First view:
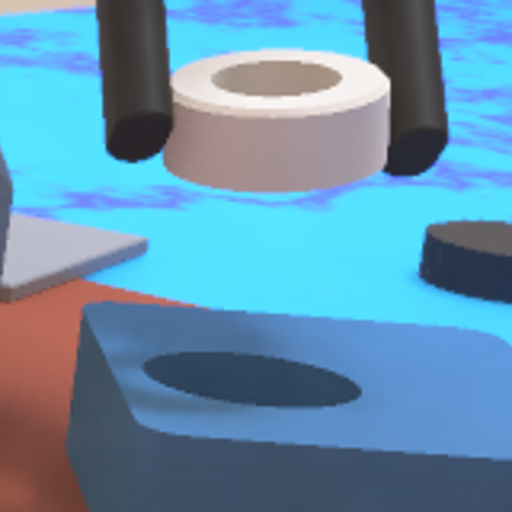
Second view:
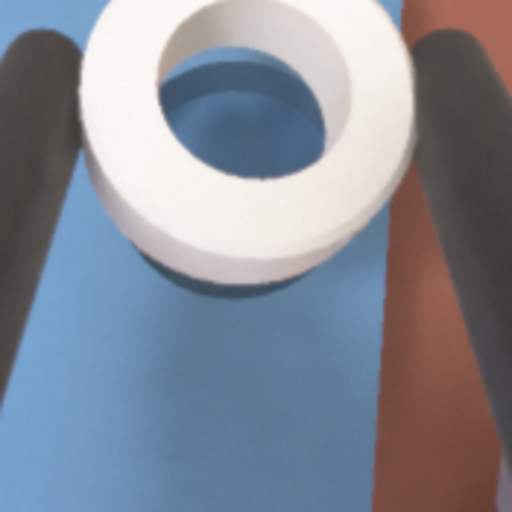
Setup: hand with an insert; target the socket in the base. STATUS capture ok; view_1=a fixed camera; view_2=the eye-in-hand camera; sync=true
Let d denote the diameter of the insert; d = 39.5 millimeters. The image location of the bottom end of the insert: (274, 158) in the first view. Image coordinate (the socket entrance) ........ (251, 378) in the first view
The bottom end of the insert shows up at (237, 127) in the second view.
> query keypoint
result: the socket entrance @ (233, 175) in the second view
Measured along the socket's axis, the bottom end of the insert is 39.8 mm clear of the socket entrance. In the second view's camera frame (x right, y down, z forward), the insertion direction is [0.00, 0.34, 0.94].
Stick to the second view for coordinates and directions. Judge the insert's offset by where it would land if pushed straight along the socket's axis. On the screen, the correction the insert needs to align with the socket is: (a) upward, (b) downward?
(a) upward

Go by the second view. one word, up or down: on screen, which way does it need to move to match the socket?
up

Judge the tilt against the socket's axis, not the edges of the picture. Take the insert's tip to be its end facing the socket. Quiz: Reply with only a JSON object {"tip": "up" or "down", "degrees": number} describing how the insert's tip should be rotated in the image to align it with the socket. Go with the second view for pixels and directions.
{"tip": "up", "degrees": 5.7}
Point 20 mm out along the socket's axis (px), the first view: (266, 270)
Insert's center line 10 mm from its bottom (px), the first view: (275, 104)
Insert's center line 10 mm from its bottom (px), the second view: (249, 99)
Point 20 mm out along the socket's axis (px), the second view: (232, 147)
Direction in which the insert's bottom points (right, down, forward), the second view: [-0.14, 0.43, 0.89]
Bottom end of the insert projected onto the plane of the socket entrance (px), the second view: (239, 188)
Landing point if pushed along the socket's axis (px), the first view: (243, 375)
